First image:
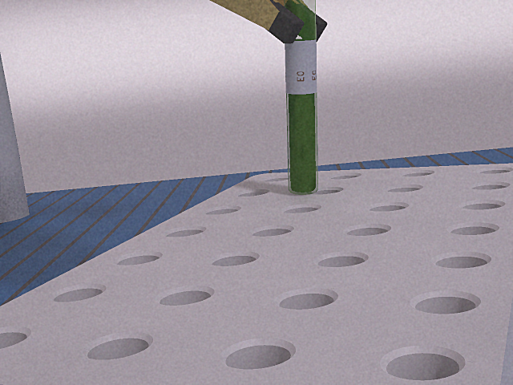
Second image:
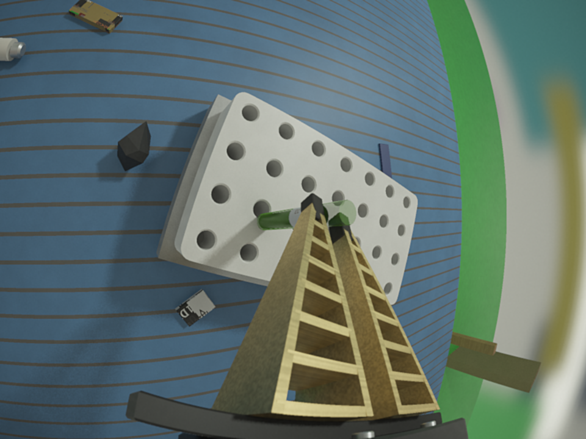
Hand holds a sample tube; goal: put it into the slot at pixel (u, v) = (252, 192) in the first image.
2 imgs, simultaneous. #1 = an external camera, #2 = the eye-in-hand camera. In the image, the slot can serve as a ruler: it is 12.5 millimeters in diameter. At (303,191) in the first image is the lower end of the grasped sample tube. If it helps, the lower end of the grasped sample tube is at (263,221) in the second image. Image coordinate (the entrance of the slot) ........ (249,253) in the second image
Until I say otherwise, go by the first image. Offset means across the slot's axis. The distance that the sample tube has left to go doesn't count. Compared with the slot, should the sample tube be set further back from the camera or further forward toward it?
Further back
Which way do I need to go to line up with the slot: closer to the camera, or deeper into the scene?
Deeper into the scene.
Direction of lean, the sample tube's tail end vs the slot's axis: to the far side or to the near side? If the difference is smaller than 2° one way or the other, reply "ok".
Near side
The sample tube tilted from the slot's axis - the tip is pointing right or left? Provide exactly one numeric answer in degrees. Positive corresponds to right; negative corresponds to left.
-4
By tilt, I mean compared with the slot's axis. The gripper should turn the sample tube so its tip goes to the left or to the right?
So the tip goes to the right.
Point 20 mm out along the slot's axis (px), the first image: (246,144)
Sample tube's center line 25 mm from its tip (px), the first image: (302,128)
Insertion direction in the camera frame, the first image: [0.10, 0.98, 0.18]
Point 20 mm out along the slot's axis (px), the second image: (261,257)
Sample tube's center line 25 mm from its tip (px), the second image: (284,219)
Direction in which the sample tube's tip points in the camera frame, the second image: [-0.58, 0.06, 0.81]
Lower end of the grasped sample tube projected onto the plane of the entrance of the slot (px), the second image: (263,221)
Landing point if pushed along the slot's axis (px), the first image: (303,193)
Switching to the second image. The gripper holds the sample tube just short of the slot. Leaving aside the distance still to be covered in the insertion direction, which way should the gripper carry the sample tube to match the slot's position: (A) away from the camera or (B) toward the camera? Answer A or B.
B
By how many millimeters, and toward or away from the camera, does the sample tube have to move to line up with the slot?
6.6 mm toward the camera.
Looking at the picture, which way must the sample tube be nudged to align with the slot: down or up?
Down
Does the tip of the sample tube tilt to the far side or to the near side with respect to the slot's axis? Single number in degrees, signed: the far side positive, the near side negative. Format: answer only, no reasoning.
-4
